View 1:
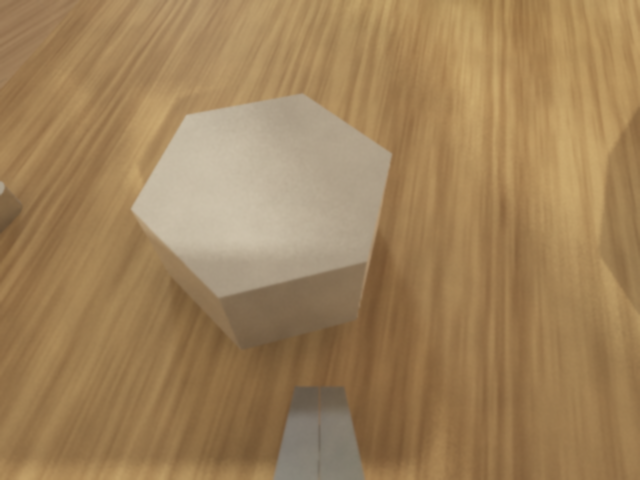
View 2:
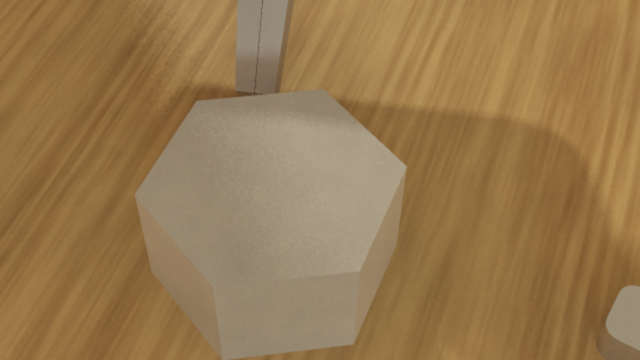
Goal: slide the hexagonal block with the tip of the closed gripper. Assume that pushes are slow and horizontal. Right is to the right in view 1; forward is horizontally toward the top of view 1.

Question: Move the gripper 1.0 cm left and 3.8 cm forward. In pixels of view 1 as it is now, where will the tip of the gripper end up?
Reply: (289, 285)

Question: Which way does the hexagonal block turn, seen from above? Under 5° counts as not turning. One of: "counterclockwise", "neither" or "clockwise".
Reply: neither

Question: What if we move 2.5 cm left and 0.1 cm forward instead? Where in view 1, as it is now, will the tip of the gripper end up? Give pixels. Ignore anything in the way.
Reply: (228, 404)

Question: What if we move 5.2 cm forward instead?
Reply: (319, 246)

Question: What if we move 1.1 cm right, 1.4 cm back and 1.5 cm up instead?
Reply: (367, 455)

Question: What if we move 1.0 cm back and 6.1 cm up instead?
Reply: (319, 384)
